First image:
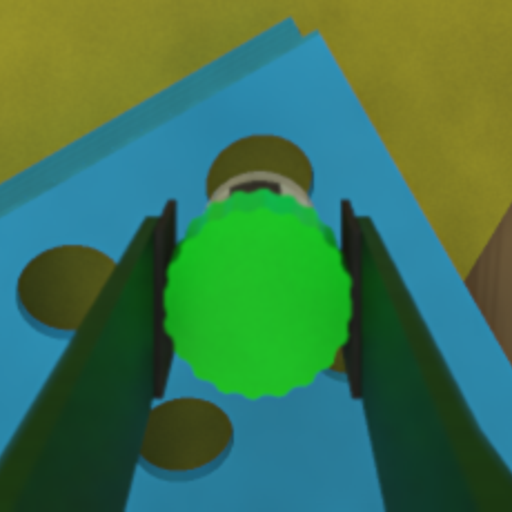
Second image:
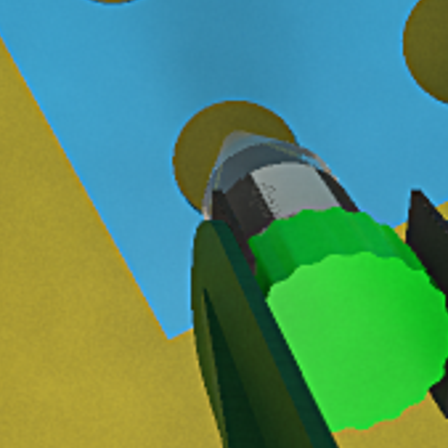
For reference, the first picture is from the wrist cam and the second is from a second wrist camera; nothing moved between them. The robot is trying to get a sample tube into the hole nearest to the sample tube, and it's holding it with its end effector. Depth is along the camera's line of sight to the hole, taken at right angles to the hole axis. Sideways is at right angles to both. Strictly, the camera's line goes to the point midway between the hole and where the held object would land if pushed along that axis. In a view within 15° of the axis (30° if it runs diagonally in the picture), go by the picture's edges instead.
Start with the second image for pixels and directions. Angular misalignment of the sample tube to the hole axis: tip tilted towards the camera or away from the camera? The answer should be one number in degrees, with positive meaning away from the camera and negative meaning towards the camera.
-16
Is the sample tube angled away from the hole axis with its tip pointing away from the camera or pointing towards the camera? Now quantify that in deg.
Towards, 16 degrees
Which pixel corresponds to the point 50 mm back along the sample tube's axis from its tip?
[341, 331]
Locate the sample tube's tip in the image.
[238, 144]
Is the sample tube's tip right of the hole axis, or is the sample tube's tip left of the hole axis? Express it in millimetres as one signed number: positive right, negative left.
1.8
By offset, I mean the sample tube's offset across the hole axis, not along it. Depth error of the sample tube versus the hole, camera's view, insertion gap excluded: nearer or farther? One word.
nearer
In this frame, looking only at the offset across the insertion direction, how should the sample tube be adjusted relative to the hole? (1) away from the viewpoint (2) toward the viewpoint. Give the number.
1
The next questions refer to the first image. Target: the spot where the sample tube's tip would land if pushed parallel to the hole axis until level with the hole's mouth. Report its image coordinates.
[260, 200]
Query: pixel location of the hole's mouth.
[260, 184]
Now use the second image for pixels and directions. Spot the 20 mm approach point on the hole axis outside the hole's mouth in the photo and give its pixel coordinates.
[255, 195]
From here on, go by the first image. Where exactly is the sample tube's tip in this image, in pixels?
[260, 202]
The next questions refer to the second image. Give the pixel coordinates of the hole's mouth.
[237, 163]
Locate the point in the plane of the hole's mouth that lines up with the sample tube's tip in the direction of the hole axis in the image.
[237, 143]
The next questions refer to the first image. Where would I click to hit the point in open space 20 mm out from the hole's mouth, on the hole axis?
[273, 239]
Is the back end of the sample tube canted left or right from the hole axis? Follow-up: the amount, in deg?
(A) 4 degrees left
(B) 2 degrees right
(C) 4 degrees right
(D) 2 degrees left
A
